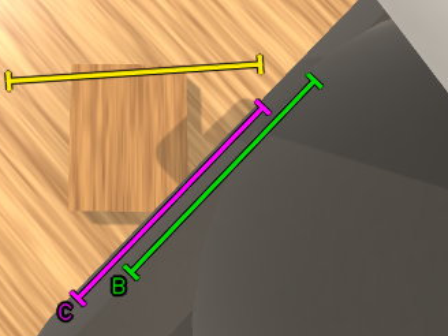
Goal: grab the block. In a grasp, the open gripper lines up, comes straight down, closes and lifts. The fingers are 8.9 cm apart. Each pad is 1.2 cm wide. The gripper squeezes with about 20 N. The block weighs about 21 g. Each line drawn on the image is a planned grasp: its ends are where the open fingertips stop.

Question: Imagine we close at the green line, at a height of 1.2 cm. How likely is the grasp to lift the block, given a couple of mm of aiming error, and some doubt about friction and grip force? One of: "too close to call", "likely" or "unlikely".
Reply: unlikely
